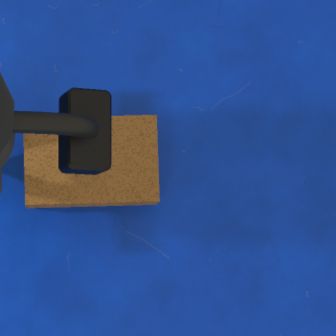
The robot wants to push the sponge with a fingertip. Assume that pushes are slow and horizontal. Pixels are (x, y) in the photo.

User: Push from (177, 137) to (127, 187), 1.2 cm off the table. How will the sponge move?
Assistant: It slides, and turns clockwise by about 20° (seen from above).
